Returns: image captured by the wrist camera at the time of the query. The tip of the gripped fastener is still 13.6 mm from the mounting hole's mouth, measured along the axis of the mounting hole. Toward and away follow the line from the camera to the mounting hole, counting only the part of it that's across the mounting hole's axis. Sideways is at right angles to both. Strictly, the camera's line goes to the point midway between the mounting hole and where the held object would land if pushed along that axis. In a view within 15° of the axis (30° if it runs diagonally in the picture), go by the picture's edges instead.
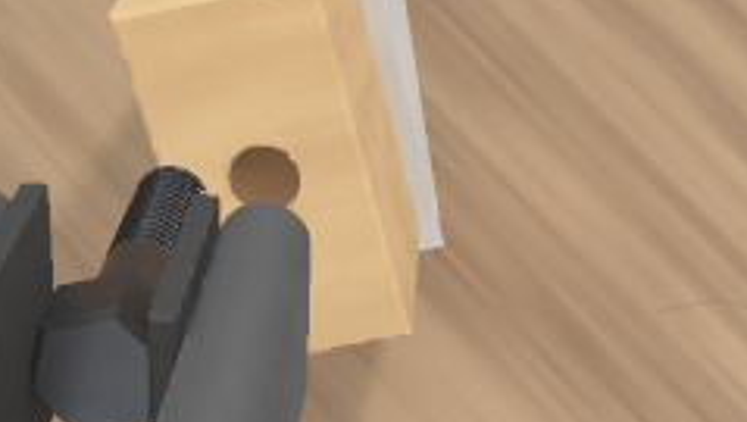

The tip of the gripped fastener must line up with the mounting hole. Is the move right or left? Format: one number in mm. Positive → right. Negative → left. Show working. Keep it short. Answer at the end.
Tip at [173, 197], mounting hole at [263, 181]
Gap along the axis ≈ 13.6 mm
Pushed straight in, it lands at [193, 147]
Its miss has a component of 77.7 px left
Scale that way ≈ 8.75 px/mm
Offset = 77.7 / 8.75 = 8.9 mm
Answer: 8.9

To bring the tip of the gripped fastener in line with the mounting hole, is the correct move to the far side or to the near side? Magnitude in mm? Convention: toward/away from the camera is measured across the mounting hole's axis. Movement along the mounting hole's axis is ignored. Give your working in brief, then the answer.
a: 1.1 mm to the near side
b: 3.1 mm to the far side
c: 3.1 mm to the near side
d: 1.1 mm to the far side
Tip at [173, 197], mounting hole at [263, 181]
Gap along the axis ≈ 13.6 mm
Pushed straight in, it lands at [193, 147]
Its miss has a component of 8.5 px to the near side
Scale that way ≈ 7.84 px/mm
Offset = 8.5 / 7.84 = 1.1 mm
Answer: d
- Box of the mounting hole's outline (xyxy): [228, 148, 299, 213]
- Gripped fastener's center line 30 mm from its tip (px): [117, 336]
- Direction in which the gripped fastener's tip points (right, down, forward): [0.03, -0.47, 0.88]
